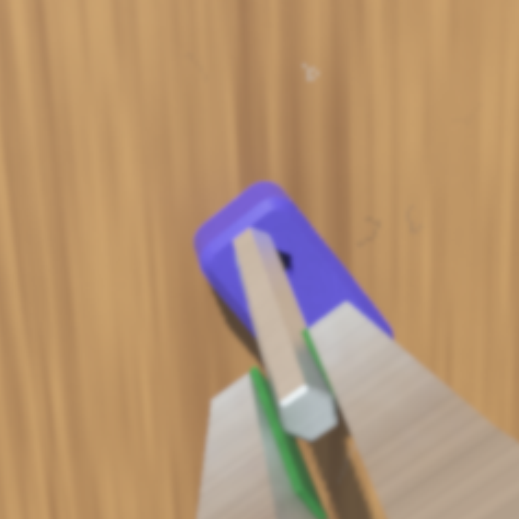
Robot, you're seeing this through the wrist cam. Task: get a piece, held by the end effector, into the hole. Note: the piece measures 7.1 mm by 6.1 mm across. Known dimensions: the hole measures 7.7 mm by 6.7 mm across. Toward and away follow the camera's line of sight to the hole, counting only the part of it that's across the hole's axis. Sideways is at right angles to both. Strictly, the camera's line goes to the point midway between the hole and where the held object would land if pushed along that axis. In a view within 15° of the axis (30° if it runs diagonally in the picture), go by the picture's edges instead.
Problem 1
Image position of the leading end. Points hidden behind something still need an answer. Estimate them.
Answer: (252, 246)
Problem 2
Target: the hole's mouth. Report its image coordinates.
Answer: (274, 268)
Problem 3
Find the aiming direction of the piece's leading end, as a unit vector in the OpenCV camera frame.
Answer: [0.06, -0.34, 0.94]
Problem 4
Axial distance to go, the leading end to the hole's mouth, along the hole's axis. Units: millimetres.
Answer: 7.6 mm
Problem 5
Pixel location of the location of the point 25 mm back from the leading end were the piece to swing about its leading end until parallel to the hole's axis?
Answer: (273, 289)
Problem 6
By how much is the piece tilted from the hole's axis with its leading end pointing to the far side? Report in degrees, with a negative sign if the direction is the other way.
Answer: +2
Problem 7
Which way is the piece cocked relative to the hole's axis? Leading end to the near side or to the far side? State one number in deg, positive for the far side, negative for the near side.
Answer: +2
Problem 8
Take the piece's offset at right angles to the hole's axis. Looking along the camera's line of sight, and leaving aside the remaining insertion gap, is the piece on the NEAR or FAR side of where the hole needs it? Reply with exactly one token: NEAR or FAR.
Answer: NEAR
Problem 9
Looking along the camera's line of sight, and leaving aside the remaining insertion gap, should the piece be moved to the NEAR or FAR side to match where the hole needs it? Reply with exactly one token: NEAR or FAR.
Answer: FAR
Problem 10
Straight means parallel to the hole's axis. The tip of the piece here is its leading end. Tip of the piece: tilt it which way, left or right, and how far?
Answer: 2° to the left
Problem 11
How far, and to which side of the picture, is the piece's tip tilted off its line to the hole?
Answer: 2° to the right
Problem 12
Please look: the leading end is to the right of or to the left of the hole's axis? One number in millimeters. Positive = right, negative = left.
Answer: -1.7
